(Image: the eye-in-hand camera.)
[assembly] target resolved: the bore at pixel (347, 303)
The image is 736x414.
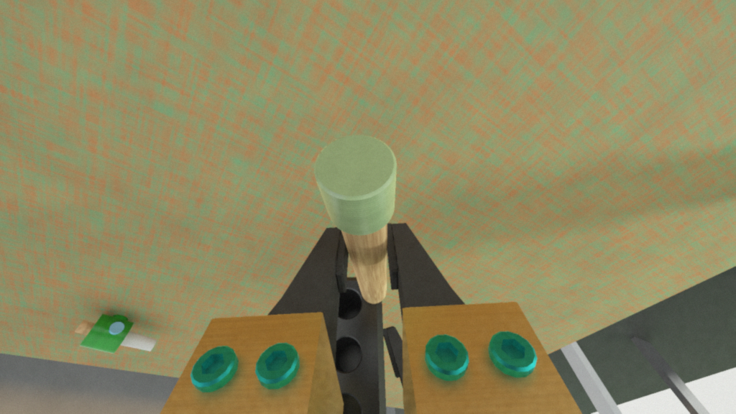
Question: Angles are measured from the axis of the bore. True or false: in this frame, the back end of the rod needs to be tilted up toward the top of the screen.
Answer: True
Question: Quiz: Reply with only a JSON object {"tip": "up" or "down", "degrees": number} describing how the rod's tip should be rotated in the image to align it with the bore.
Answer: {"tip": "down", "degrees": 2.1}
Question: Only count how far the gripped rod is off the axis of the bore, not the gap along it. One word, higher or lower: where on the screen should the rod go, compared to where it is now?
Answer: lower
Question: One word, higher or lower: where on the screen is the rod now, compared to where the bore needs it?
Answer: higher
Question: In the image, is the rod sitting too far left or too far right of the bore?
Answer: Right
